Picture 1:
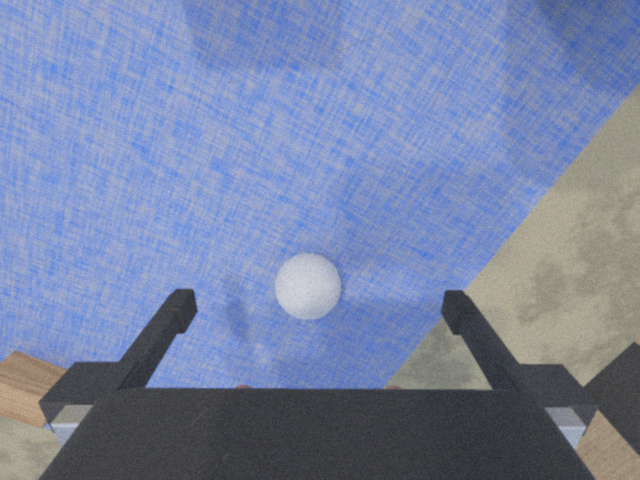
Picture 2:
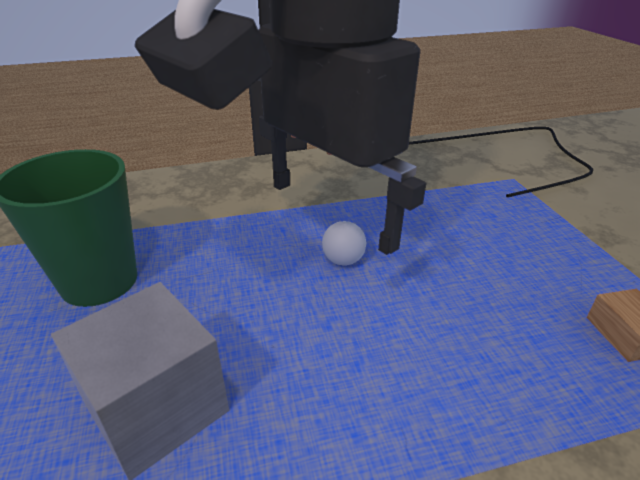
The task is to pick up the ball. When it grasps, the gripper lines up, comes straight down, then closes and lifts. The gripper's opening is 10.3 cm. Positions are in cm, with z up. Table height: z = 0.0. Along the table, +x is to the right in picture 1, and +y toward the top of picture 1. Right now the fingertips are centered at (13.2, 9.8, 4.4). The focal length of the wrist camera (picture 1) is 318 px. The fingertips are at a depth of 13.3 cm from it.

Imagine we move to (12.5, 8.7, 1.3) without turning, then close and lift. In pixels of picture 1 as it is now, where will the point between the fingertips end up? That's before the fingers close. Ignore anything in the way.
(305, 283)

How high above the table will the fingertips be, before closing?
1.3 cm

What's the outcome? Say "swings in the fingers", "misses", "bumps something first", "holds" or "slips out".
holds

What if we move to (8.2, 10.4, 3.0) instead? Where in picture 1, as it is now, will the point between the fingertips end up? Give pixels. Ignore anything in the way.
(208, 270)

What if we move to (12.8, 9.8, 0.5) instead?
(311, 258)

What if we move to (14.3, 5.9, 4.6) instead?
(341, 373)

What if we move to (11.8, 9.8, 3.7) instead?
(287, 291)
